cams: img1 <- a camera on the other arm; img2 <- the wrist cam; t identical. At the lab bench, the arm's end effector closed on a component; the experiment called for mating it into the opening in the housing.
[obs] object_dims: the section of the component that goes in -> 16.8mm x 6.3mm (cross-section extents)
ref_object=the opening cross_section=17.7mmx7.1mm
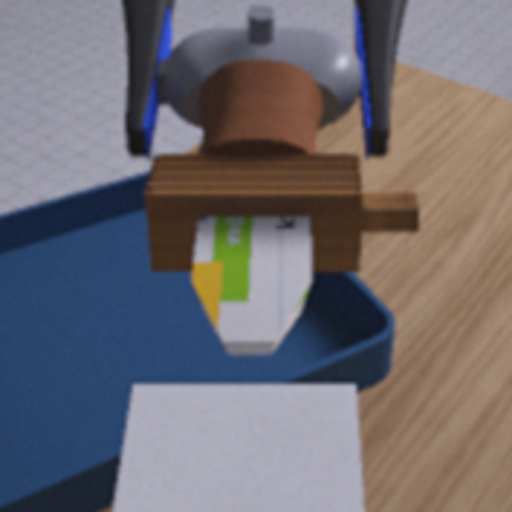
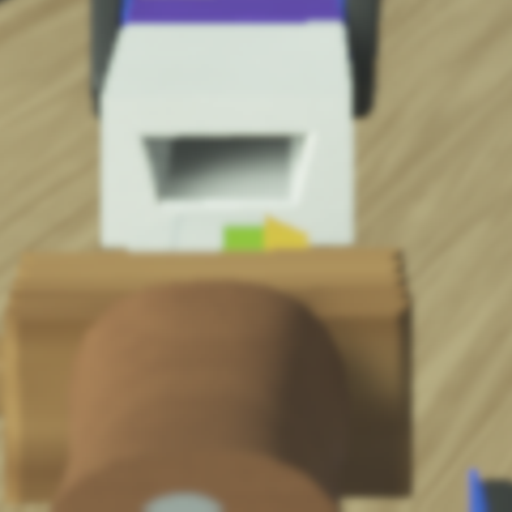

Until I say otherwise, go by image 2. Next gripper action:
It's lined up and straight, so slide it straight in.
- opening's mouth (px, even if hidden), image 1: [246, 428]
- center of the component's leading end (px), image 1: [249, 348]
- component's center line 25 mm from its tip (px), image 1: [255, 217]
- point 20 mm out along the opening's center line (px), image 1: [251, 303]
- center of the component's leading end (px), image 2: [222, 223]
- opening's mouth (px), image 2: [227, 170]
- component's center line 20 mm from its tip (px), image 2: [214, 331]
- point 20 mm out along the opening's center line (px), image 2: [220, 261]
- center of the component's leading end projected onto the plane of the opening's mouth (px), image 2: [227, 170]
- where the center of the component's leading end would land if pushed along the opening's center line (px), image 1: [246, 428]
